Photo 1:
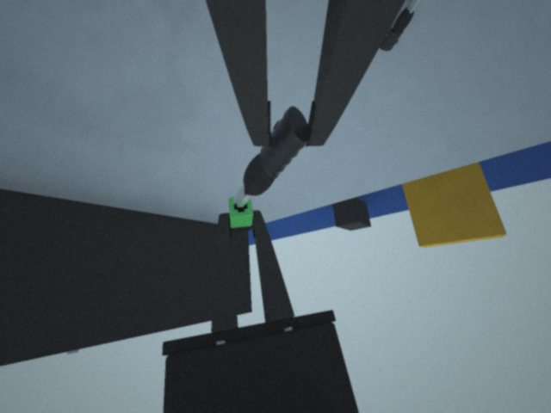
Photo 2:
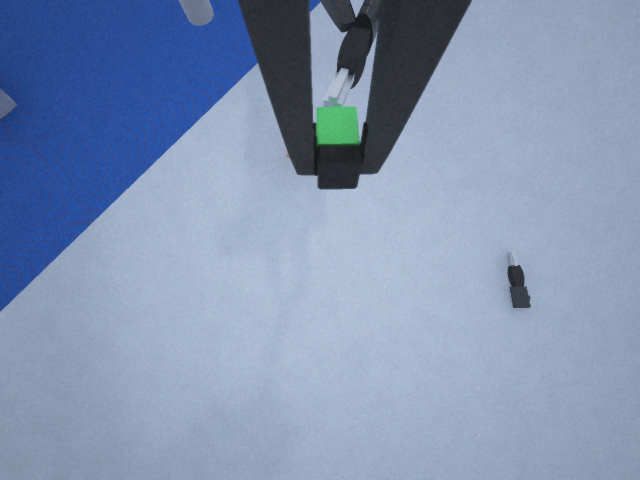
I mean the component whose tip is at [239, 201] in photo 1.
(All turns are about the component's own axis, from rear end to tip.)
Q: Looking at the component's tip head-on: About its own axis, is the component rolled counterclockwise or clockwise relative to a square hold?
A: Clockwise
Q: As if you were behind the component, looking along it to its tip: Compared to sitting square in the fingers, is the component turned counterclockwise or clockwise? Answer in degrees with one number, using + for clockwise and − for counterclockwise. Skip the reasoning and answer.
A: -9
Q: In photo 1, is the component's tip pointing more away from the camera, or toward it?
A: Away
